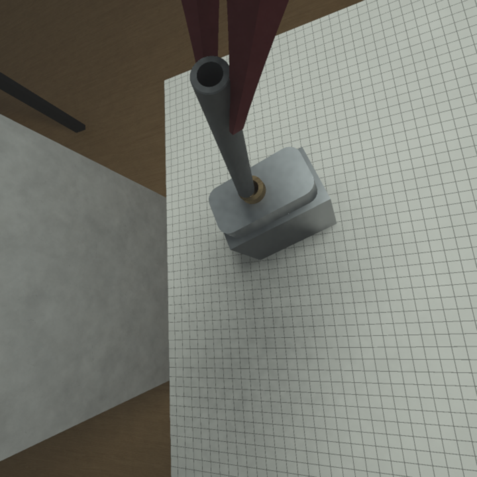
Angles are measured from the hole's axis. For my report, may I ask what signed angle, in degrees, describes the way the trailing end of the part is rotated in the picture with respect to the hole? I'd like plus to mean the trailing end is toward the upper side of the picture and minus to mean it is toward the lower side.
-4°

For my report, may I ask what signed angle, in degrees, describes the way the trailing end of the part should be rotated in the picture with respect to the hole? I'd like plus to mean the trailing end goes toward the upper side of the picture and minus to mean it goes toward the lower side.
+4°

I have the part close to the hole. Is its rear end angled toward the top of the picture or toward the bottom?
Bottom

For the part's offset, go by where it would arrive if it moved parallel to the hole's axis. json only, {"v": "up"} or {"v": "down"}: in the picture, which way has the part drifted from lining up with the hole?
{"v": "down"}

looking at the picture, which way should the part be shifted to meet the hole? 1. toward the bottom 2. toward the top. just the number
2

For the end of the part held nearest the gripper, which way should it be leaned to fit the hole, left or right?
left

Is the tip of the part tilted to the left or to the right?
The tip is tilted to the left.

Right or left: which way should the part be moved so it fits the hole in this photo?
right

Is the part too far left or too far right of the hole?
left
